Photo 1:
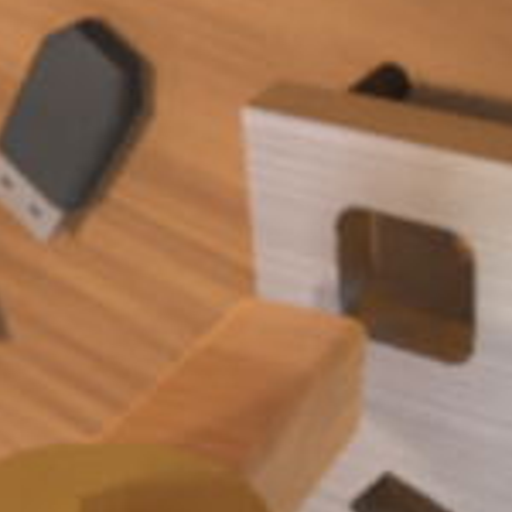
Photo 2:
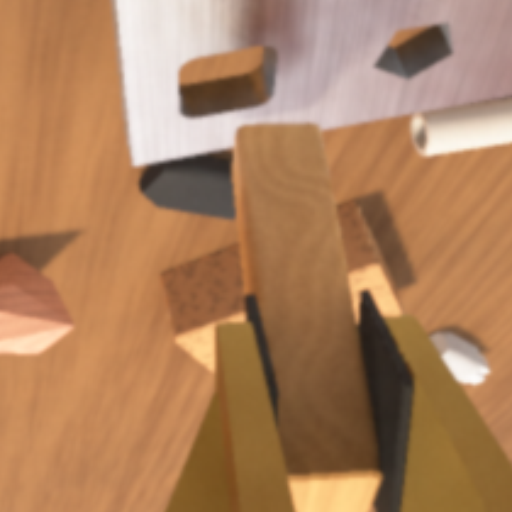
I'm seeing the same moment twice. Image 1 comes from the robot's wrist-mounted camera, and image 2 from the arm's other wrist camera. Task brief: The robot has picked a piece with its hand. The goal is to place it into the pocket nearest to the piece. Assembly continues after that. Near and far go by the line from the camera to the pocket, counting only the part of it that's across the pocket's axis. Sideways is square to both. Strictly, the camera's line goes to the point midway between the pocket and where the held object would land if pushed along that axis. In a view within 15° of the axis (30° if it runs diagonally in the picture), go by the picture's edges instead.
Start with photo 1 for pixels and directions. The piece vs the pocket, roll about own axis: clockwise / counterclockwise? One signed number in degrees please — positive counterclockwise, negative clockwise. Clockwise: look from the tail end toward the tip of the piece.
-2
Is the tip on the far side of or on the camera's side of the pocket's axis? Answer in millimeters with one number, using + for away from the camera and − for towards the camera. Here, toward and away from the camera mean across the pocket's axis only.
8
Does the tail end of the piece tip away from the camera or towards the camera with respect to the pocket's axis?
Towards
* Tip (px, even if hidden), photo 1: (300, 367)
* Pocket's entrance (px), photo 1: (404, 286)
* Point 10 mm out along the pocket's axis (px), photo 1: (356, 334)
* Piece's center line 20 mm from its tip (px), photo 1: (221, 455)
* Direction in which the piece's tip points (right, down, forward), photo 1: [0.48, -0.33, 0.81]
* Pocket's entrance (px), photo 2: (227, 83)
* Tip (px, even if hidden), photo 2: (275, 151)
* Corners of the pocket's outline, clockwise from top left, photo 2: (177, 60), (279, 42), (272, 104), (179, 121)
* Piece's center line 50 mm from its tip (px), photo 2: (312, 415)
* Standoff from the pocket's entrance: 11 mm
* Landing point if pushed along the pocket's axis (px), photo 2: (258, 100)
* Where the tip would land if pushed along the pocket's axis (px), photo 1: (353, 316)
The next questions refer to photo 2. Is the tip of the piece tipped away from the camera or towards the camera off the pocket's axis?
Away
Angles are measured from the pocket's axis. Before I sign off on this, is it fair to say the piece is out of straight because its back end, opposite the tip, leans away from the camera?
No
